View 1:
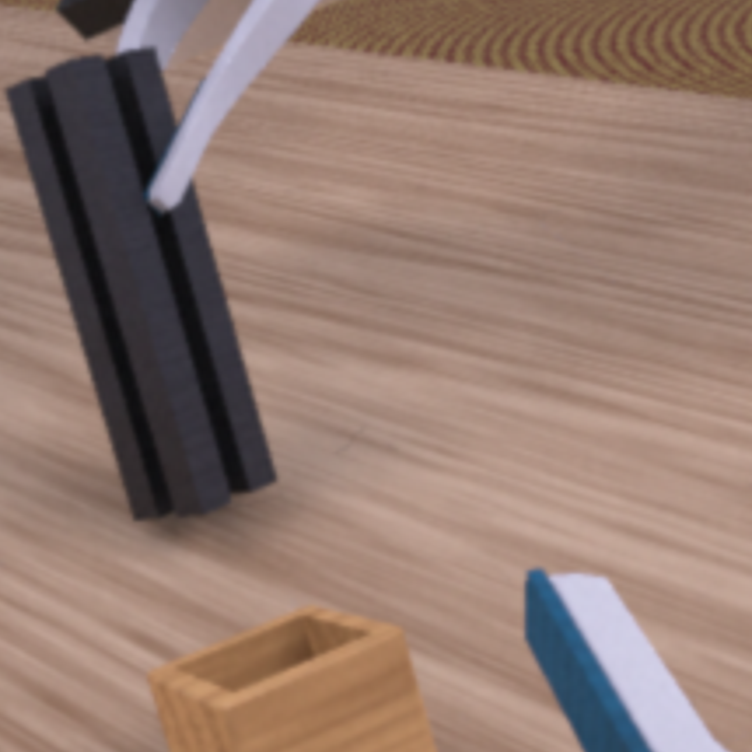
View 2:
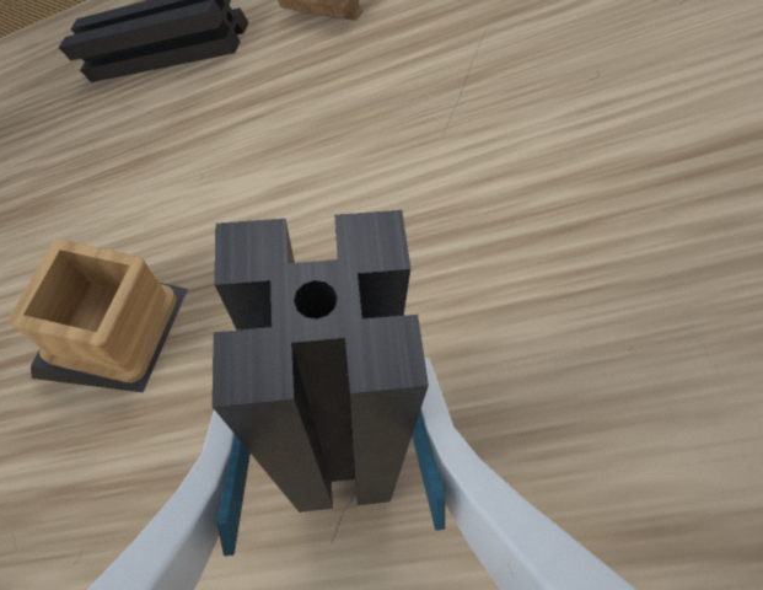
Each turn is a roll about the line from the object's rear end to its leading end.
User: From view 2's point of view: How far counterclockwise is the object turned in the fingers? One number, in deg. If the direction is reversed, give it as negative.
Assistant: 0
